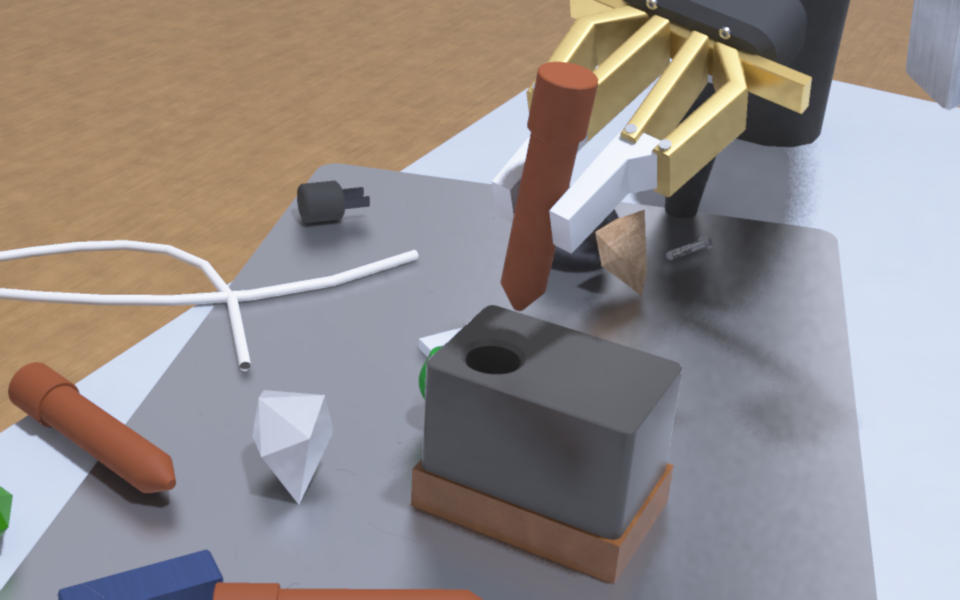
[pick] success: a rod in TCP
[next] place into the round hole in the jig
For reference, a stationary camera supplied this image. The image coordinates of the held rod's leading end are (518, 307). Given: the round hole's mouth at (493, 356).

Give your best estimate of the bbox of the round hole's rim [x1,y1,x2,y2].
[465, 341, 521, 371]

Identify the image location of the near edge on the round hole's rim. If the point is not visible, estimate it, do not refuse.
(491, 371)

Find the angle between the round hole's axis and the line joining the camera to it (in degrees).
58 degrees

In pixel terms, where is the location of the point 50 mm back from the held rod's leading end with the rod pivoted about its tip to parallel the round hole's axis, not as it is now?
(528, 192)

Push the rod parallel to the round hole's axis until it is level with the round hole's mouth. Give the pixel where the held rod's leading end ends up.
(515, 342)

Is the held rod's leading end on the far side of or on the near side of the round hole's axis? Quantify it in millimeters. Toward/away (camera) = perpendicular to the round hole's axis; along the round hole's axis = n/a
far side, 11.9 mm

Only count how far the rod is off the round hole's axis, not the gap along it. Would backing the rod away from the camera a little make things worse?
Yes

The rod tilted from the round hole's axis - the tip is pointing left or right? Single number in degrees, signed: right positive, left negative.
-6

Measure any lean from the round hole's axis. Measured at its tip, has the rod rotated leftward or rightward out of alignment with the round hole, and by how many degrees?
Leftward, 6°

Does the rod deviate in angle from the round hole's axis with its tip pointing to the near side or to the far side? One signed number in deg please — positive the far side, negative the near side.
3

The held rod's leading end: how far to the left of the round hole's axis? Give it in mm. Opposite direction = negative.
-8.3

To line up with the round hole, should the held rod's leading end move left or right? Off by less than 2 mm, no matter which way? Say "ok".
left

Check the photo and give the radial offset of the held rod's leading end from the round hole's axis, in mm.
14.5 mm
